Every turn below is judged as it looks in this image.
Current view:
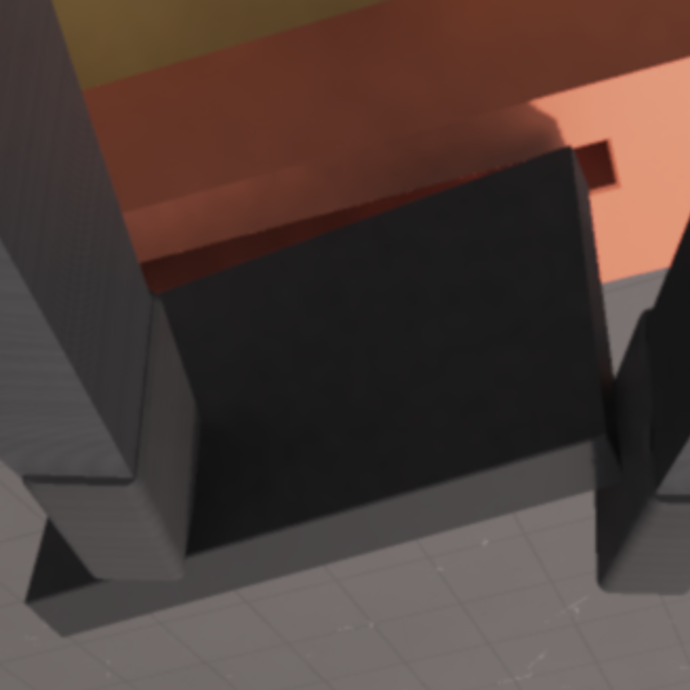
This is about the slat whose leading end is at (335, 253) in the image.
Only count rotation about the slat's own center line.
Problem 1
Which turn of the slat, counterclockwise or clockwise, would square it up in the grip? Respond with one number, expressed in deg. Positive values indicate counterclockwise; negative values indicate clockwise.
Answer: -25.7
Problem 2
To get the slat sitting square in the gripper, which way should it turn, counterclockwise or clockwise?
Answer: Clockwise
